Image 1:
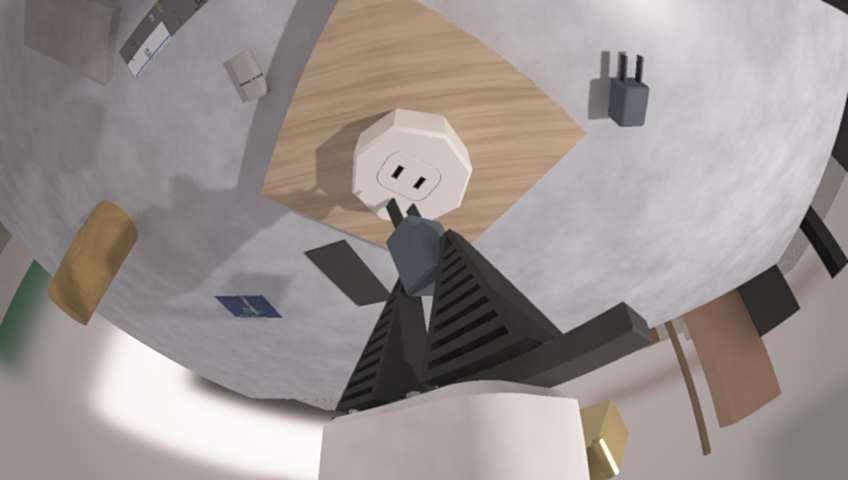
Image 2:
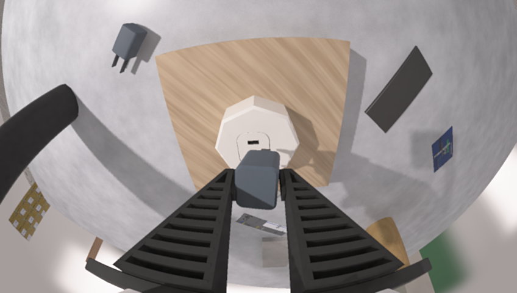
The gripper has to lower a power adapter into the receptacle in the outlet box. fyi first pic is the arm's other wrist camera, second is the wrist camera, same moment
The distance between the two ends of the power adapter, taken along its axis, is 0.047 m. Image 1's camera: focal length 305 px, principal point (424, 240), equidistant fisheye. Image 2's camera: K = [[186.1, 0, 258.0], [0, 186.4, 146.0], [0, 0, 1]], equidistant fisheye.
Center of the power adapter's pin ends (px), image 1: (400, 204)
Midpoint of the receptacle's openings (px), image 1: (408, 177)
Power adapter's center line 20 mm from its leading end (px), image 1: (414, 234)
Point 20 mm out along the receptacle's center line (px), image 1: (407, 203)
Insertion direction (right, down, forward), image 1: [-0.01, -0.73, 0.68]
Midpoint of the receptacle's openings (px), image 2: (254, 149)
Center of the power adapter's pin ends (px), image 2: (265, 158)
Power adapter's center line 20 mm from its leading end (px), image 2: (262, 168)
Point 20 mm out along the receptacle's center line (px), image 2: (253, 167)
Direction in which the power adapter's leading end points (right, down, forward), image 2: [0.13, -0.24, 0.96]
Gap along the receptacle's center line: 12.2 mm
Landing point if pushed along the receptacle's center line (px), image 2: (265, 148)
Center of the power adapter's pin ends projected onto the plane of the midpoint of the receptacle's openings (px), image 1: (401, 189)

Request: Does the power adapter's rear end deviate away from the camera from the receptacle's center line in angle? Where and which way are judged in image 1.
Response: Yes

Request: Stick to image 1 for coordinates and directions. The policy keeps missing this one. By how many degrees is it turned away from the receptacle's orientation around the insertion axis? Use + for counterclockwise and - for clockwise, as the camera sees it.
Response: -4°

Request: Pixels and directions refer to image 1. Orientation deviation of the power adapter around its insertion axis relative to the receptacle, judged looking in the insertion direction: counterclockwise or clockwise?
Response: clockwise

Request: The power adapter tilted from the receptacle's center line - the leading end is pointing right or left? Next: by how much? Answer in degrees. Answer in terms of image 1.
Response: 22° left

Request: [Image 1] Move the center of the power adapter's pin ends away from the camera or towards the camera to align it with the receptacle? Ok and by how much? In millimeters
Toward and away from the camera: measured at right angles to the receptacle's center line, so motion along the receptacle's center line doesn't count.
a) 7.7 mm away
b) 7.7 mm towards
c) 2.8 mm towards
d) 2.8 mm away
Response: b

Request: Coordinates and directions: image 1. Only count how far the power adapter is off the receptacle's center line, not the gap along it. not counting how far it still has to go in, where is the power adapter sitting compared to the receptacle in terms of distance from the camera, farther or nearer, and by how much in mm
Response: farther, 7.7 mm
